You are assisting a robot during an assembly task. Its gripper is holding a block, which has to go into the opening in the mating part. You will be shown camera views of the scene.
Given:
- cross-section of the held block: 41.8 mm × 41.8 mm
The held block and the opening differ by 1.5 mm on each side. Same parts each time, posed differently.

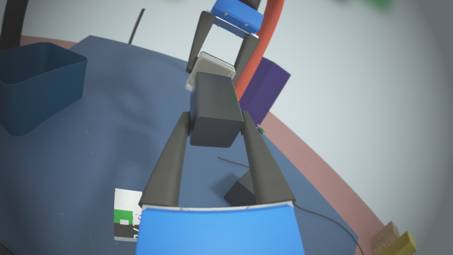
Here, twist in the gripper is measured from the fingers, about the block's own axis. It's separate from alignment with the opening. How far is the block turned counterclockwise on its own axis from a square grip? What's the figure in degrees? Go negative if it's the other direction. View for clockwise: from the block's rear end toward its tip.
-16

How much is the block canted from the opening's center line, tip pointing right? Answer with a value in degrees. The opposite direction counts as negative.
-6

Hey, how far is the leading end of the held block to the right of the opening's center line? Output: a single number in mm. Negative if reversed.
1.2

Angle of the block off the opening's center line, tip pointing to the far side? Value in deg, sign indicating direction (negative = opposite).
-10
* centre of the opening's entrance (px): (209, 80)
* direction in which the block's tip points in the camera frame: [-0.14, -0.77, 0.62]

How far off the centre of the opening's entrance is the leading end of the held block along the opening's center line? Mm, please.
Can't tell exactly at this size: about 12 to 34 mm. A closer look would settle it.

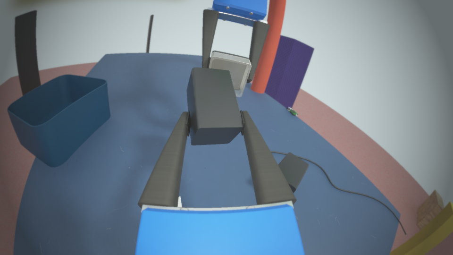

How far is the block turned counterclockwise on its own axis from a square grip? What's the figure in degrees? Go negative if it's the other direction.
-17

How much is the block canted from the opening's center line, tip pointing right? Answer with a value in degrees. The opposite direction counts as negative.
-11

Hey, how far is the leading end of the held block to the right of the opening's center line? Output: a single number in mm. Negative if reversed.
-23.3

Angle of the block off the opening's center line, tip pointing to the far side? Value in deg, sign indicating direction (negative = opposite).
-22
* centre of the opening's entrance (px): (227, 78)
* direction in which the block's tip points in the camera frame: [-0.17, -0.90, 0.39]

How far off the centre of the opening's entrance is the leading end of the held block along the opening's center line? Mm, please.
Can't tell exactly at this size: about 16 to 38 mm. A closer look would settle it.

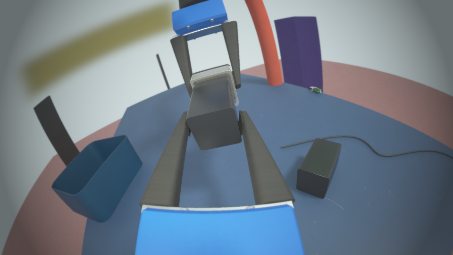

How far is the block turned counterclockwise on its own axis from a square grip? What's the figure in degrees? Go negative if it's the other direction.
15

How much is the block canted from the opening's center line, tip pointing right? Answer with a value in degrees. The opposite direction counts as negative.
0

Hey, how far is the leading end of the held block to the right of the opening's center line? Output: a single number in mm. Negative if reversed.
-0.7

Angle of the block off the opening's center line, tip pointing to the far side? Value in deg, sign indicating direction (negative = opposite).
0
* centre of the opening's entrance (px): (215, 93)
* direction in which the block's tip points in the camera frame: [-0.06, -0.64, 0.76]

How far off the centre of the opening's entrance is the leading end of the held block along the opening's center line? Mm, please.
Can't tell exactly at this size: about 0 to 18 mm. A closer look would settle it.
